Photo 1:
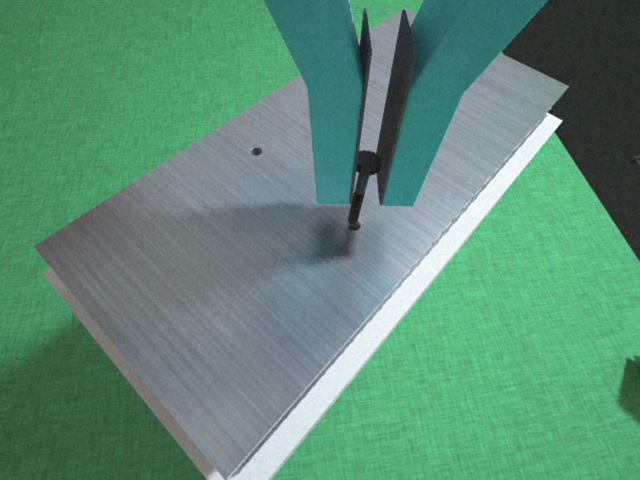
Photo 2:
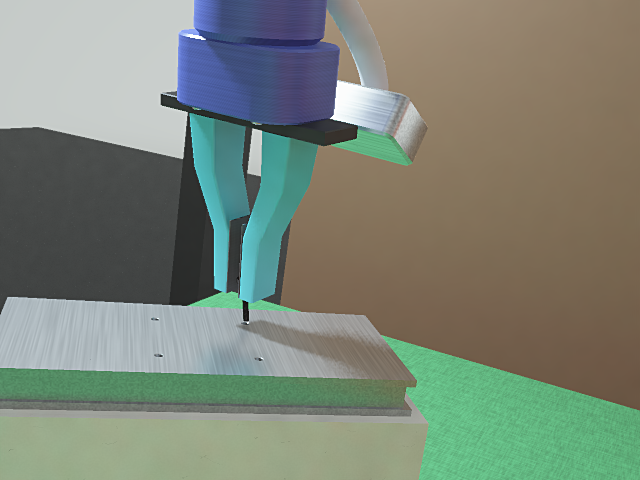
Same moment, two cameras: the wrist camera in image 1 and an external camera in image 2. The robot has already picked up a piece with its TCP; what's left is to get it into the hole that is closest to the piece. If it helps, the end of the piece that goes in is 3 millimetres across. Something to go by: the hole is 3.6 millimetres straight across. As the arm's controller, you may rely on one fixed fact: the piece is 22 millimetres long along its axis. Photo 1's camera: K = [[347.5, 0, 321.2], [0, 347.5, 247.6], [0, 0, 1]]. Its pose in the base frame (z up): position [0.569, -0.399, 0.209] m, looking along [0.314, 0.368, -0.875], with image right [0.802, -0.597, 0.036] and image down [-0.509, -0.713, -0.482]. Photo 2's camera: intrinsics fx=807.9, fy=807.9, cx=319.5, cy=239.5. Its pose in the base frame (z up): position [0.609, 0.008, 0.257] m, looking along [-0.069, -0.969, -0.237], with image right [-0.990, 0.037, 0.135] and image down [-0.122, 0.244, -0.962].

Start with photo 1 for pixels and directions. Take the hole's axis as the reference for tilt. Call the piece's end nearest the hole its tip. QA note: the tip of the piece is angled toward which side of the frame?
Left

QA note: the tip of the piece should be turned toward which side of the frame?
Right

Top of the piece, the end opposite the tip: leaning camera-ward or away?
Away

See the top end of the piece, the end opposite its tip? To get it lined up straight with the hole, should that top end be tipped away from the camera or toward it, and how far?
Toward the camera, 10 degrees.
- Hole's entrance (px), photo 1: (354, 225)
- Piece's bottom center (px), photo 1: (352, 220)
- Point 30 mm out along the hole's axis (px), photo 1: (370, 152)
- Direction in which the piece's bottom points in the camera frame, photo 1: [-0.10, 0.62, 0.78]
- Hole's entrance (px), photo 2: (245, 323)
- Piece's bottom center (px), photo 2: (246, 320)
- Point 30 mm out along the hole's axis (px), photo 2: (252, 263)
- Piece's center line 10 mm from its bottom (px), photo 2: (245, 301)
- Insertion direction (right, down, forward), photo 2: [-0.14, 0.96, 0.24]
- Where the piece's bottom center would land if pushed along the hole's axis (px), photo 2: (245, 323)
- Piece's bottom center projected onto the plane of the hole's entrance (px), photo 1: (351, 224)
